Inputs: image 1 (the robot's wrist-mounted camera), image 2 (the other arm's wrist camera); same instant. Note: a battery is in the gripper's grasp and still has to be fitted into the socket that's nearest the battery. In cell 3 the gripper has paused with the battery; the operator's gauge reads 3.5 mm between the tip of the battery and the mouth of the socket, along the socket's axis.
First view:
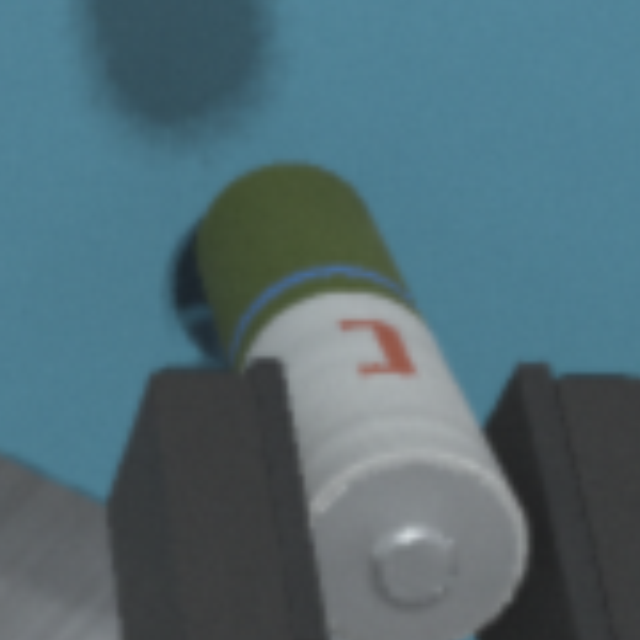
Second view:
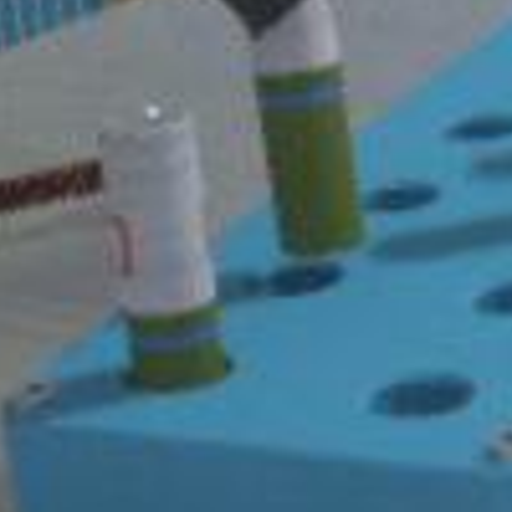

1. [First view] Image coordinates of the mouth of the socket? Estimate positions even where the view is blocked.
x=266, y=288

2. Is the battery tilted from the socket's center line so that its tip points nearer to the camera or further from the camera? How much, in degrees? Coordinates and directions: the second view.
6° nearer

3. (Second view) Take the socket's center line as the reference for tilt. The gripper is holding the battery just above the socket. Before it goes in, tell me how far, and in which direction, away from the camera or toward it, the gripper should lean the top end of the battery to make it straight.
6 degrees, toward the camera

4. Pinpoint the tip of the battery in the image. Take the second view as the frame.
x=323, y=247

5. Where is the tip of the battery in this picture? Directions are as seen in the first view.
x=283, y=242

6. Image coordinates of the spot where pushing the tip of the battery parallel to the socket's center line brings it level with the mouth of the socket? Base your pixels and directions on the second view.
x=326, y=273

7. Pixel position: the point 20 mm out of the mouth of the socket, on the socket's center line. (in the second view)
x=274, y=122

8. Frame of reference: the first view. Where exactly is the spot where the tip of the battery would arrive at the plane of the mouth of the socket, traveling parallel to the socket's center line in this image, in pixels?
x=269, y=226

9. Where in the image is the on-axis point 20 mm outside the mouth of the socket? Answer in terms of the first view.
x=353, y=400

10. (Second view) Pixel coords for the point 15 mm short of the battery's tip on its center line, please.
x=305, y=127

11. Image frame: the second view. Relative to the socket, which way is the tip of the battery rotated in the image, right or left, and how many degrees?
Right, 2 degrees

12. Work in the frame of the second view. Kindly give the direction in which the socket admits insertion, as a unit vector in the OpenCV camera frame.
[0.14, 0.86, 0.48]

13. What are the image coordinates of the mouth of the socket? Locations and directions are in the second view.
x=293, y=277

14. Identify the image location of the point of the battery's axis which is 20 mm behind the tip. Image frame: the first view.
x=333, y=364

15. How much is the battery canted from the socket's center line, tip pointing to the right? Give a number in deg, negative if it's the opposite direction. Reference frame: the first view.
6

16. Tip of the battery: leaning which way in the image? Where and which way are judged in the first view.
Right
